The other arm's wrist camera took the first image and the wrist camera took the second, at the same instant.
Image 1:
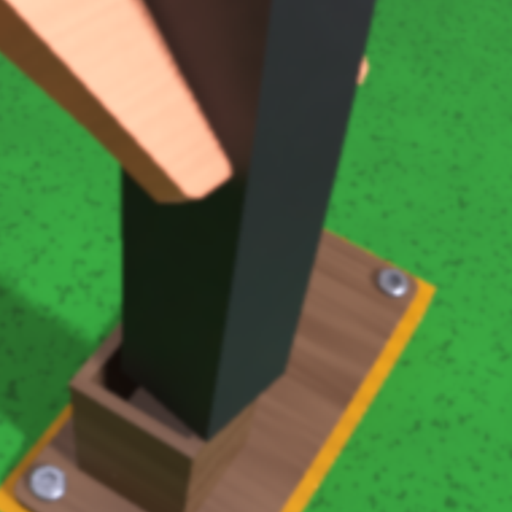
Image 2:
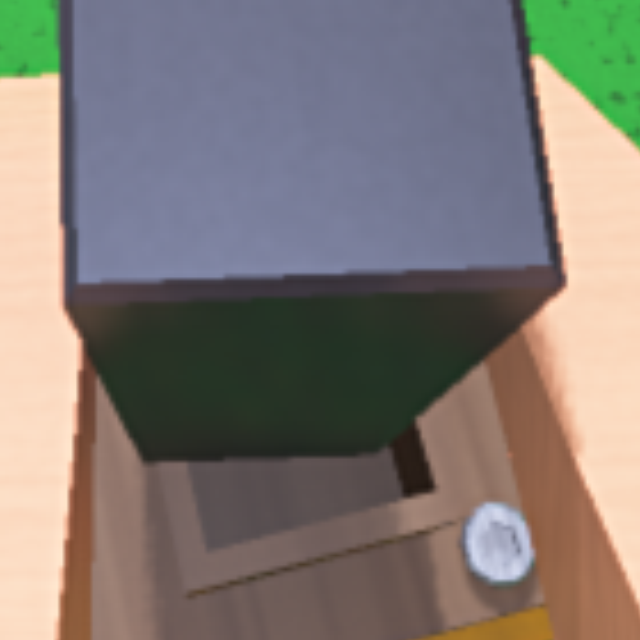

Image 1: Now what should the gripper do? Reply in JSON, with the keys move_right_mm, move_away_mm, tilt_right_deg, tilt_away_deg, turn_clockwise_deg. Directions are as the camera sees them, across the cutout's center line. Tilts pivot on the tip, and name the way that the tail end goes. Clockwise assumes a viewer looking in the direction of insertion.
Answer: {"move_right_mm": -5.2, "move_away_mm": 0.5, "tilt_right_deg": 0, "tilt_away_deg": -1, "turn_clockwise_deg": -11}
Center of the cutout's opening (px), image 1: (170, 367)
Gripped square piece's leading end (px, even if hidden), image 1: (203, 373)
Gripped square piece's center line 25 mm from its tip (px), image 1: (217, 272)
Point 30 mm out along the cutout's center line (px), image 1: (180, 245)
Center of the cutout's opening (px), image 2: (289, 392)
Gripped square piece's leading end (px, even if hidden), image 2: (250, 333)
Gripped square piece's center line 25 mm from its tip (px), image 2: (257, 285)
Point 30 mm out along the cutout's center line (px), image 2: (311, 340)
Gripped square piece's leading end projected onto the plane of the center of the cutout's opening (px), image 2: (250, 334)
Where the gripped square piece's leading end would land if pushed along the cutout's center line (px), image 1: (203, 374)
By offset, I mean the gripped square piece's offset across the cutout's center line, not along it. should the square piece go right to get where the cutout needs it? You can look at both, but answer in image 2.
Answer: yes
